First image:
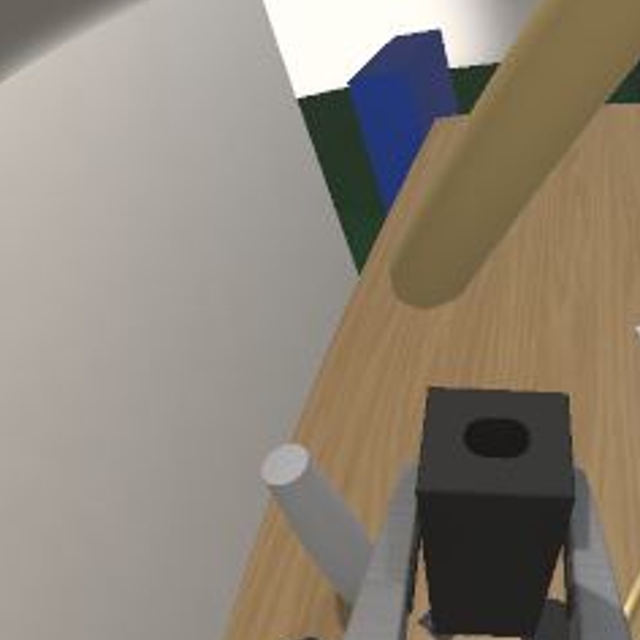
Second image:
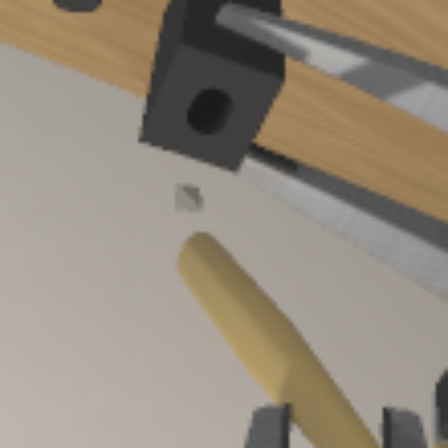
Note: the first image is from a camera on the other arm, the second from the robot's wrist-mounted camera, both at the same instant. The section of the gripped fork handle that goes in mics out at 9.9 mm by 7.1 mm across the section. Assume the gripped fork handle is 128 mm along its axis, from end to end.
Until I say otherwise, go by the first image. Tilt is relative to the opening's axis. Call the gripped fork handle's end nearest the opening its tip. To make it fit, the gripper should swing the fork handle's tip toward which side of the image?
Right
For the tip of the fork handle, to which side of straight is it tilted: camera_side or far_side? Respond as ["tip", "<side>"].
["tip", "far_side"]
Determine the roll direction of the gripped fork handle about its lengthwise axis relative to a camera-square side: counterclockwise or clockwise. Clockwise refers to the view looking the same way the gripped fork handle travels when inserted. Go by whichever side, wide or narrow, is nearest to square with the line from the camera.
Counterclockwise
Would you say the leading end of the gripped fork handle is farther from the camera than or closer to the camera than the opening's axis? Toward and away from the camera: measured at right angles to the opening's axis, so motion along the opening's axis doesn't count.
Closer
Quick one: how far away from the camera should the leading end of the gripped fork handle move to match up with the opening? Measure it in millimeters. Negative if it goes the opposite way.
2
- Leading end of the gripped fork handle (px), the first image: [414, 294]
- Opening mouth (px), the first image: [497, 437]
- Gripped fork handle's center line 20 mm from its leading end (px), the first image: [486, 180]
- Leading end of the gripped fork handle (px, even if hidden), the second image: [192, 251]
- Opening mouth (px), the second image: [210, 111]
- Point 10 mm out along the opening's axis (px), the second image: [208, 137]
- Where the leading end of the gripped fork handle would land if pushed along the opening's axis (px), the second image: [199, 158]
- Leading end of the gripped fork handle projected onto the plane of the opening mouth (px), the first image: [425, 445]
